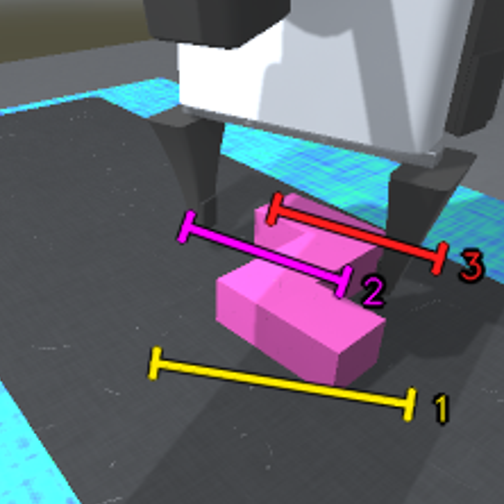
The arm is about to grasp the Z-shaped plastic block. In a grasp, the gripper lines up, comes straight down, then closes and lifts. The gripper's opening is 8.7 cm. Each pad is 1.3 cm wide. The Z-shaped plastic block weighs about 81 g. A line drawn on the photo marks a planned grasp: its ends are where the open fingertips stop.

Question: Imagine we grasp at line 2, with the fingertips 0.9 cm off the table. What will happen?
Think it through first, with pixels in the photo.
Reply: Open fingertips: (186, 226) and (343, 281)
Way in: a finger hits the Z-shaped plastic block at (355, 253).
Answer: A finger hits the Z-shaped plastic block on the way in.
